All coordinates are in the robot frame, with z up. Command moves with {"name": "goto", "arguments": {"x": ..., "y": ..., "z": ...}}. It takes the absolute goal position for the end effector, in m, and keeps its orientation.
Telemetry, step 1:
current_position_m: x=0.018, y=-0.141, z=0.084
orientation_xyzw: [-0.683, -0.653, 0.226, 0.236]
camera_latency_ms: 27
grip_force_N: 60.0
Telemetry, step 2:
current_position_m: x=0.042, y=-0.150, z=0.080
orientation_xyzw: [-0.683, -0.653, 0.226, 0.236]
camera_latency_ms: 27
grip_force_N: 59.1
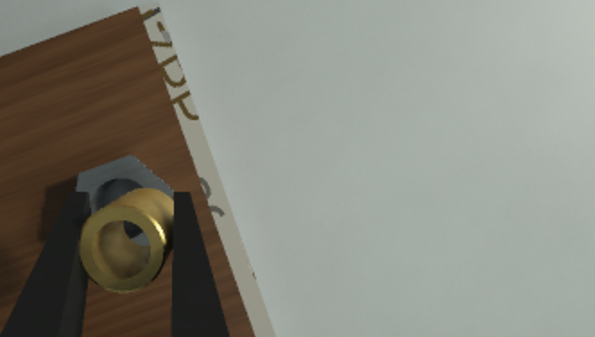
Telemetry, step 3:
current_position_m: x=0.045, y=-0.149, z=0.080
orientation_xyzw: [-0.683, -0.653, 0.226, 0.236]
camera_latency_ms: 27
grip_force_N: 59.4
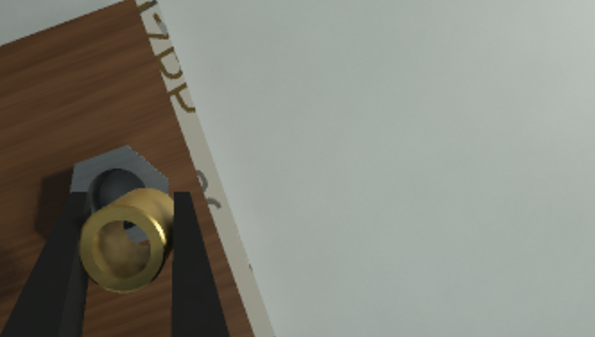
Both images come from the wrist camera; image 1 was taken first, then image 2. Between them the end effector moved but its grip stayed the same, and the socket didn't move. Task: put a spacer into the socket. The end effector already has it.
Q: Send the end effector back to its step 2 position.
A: {"name": "goto", "arguments": {"x": 0.042, "y": -0.150, "z": 0.080}}
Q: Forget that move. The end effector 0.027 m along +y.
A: {"name": "goto", "arguments": {"x": 0.045, "y": -0.122, "z": 0.080}}
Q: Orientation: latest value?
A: [-0.683, -0.653, 0.226, 0.236]
